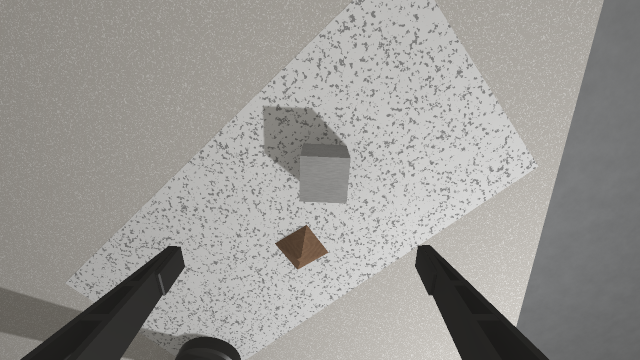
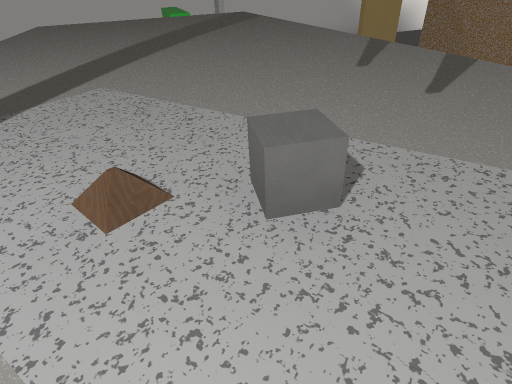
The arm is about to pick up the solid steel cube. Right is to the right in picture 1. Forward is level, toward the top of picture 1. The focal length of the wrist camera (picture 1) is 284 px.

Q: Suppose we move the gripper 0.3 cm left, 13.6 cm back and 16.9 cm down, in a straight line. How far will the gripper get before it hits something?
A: All the way

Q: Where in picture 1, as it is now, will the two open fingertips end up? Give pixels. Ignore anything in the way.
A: (267, 263) and (353, 263)
